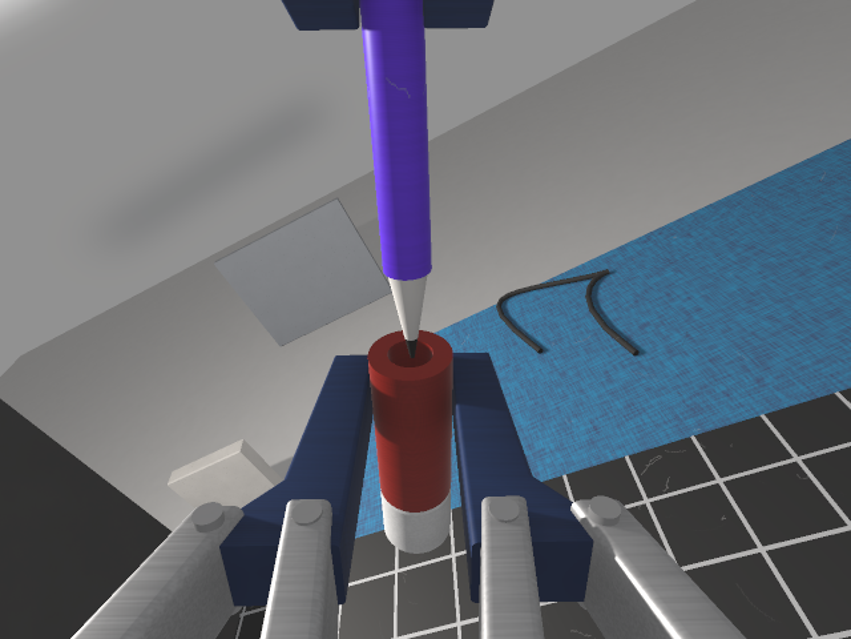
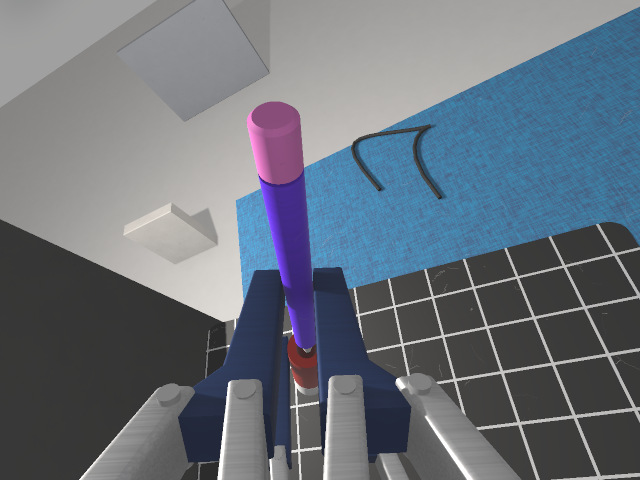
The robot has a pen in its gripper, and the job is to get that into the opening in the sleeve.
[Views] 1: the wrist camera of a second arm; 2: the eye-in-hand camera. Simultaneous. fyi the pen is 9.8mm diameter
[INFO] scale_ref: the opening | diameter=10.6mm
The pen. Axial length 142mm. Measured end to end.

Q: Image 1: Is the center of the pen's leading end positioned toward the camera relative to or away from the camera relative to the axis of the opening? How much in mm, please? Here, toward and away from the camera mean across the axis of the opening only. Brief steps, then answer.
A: Image 1: leading end at (412, 356), opening at (410, 353)
Image 2: leading end at (308, 353), opening at (306, 347)
Let g be the gap along the axis, d the offset away from image 1's camera, and s the offset to the right in image 1
s ≈ 0.5 mm
In image 1 it looks -0.8 mm out along the axis: 0.8 g + 0.59 d = -0.8
In image 2 it looks -2.6 mm out along the axis: 0.31 g + 0.95 d - 0.01 s = -2.6
Solving: g = 1.3 mm, d = -3.2 mm
Final answer: 3.2 mm toward

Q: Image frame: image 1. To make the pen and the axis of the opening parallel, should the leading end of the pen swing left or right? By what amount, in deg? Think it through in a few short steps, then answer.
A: Leading end at (412, 356)
50 mm back along its center line: (398, 123)
If it were straight, that would be at (403, 122)
The difference has a component of 4.7 px left
At about 5.84 px/mm, that's 4.7 / 5.84 = 0.8 mm
Its back end leans asin(0.8 / 50) = 1° that way, so its leading end points right
Final answer: 1° left

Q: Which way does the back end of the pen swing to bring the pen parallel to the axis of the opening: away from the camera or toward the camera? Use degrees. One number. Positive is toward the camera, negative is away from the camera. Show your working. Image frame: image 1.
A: Leading end at (412, 356)
50 mm back along its center line: (398, 123)
If it were straight, that would be at (403, 122)
The difference has a component of 0.2 px toward the camera
At about 1.22 px/mm, that's 0.2 / 1.22 = 0.2 mm
Its back end leans asin(0.2 / 50) = 0° that way
Final answer: 0
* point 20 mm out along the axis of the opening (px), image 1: (407, 276)
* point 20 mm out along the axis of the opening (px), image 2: (305, 333)
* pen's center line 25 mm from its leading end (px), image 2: (305, 335)
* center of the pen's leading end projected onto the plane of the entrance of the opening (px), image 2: (308, 353)
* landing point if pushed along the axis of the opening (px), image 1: (412, 361)
